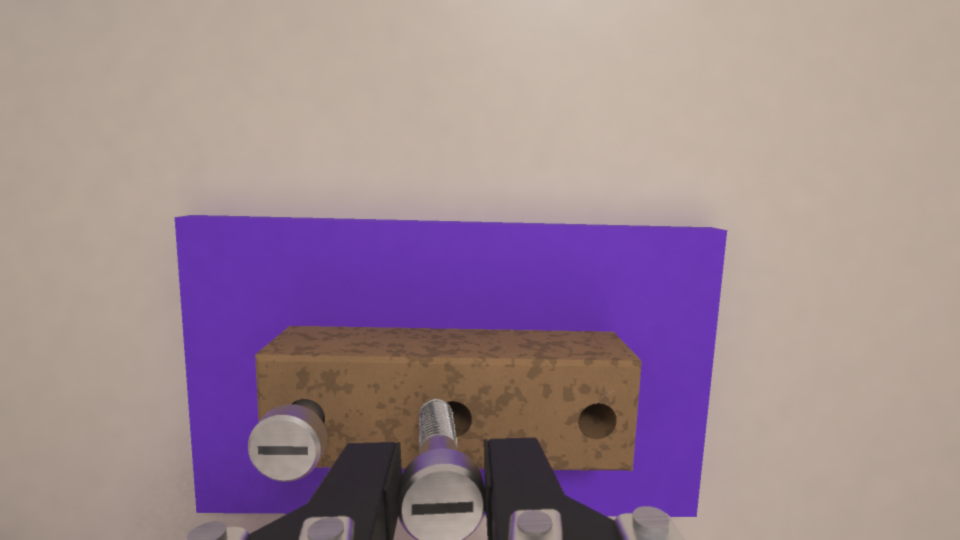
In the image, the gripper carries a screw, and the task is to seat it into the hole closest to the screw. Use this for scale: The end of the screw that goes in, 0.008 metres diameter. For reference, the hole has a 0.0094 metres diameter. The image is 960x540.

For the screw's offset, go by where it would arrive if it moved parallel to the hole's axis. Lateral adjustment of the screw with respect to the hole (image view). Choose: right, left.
Right
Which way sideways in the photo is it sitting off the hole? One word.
left
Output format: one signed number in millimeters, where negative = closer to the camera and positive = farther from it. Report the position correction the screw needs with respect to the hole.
2
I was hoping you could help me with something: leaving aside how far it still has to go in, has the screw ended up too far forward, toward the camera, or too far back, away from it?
forward
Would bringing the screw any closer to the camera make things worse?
Yes
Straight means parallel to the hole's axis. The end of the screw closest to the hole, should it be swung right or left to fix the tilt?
It should be swung right.
